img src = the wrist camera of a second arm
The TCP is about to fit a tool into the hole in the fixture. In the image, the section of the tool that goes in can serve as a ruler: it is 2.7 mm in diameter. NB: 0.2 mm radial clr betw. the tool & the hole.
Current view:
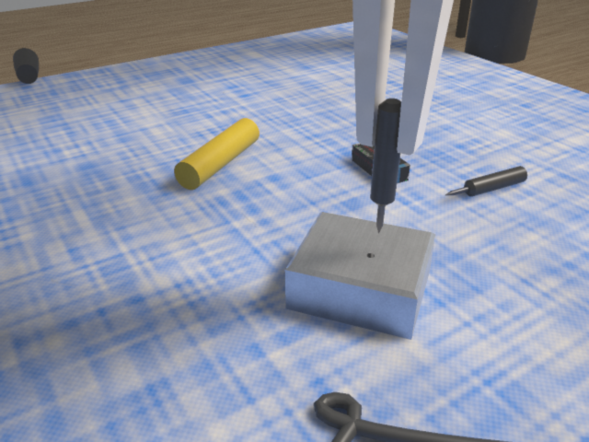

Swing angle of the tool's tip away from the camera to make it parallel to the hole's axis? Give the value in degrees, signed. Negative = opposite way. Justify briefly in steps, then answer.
If it were straight, the tool would be seen about 56° from end-on
It's seen about 54° from end-on
Its top leans 56 - 54 = 2° closer to the camera, so its tip points farther from the camera
Answer: -2
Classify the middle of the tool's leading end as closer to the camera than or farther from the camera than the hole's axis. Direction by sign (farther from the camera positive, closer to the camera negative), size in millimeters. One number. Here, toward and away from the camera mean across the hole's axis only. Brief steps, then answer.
Tip at (378, 233), hole at (370, 255)
Gap along the axis ≈ 9.4 mm
Pushed straight in, it lands at (376, 253)
Its miss has a component of 2.7 px farther from the camera
Scale that way ≈ 1.56 px/mm
Offset = 2.7 / 1.56 = 1.7 mm
Answer: 1.7
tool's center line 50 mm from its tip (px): (392, 107)
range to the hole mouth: 21.6 cm
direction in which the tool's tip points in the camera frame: [0.00, 0.82, 0.58]
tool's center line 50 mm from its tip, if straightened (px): (390, 105)
